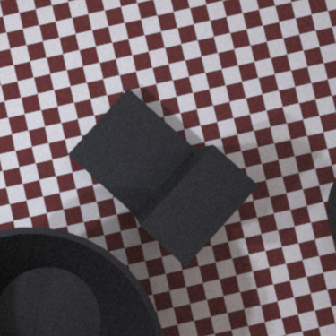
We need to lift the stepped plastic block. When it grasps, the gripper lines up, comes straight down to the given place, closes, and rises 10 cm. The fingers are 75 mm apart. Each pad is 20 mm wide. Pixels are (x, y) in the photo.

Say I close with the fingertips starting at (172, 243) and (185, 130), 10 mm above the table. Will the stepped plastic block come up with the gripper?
No
